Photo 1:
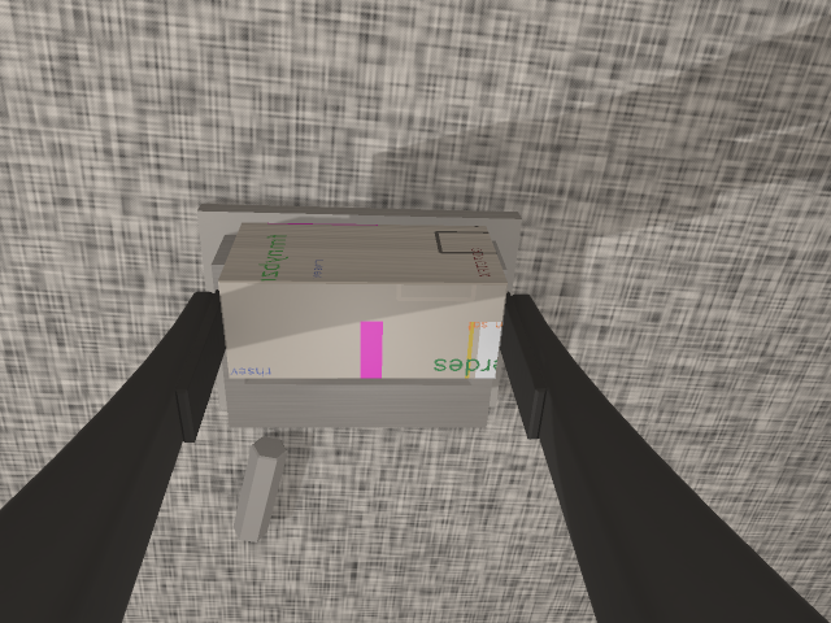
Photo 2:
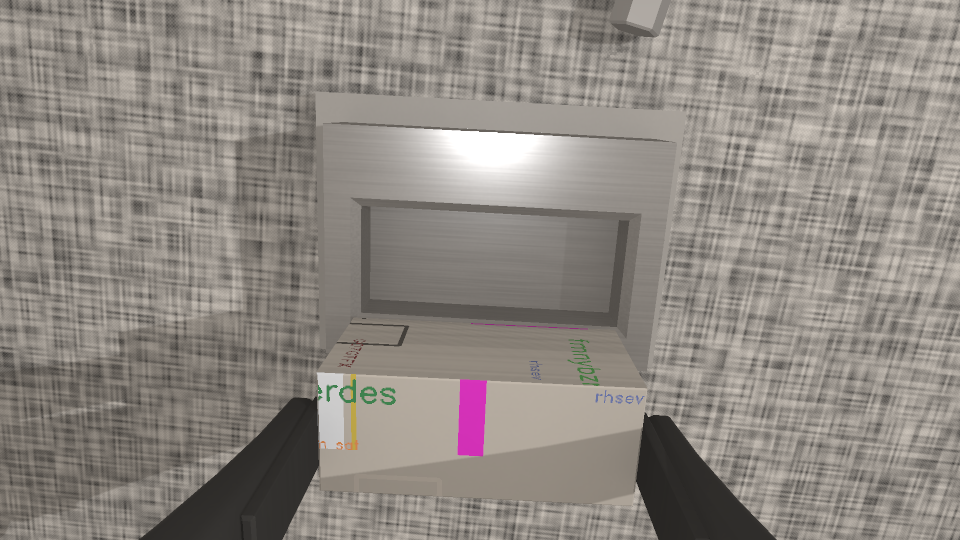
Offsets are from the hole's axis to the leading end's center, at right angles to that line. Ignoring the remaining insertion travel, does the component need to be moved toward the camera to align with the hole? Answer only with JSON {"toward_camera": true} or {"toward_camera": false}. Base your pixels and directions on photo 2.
{"toward_camera": true}
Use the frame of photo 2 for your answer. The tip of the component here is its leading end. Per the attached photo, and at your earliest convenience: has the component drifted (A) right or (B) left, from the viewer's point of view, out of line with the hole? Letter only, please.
B
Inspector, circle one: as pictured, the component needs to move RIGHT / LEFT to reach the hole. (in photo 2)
Right
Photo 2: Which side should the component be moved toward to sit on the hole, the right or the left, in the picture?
right
